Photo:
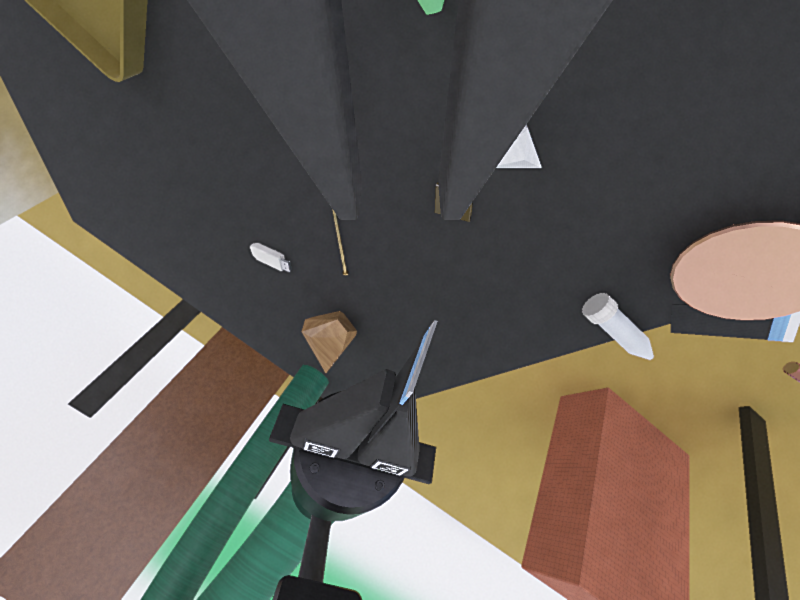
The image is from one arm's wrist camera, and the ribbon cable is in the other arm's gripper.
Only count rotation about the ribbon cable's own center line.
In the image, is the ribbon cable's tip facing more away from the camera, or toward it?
Toward

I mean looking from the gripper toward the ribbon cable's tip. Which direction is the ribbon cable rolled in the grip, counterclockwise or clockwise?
Counterclockwise

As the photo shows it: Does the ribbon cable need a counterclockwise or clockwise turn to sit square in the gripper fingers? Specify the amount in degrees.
Counterclockwise, 8.9 deg

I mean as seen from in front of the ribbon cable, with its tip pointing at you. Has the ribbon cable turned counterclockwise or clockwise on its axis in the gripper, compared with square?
Clockwise

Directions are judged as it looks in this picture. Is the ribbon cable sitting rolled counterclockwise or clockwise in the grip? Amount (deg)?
Clockwise, 8.9 deg
